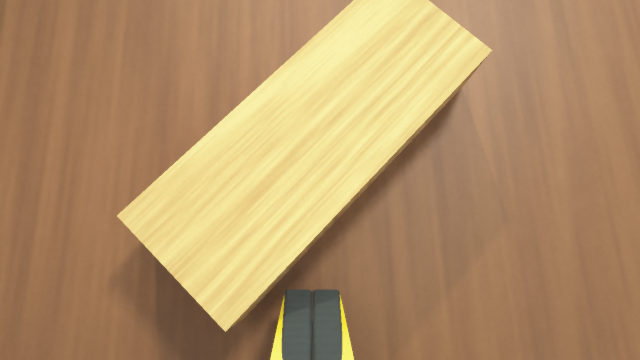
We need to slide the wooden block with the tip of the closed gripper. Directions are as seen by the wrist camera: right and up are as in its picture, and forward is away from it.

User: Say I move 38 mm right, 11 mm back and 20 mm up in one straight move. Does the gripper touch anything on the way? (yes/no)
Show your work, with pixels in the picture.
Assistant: Path of the gripper's tip: (312, 299) to (442, 243)
Height above the table: 10 mm to 26 mm
Nothing is in the way.
Answer: no
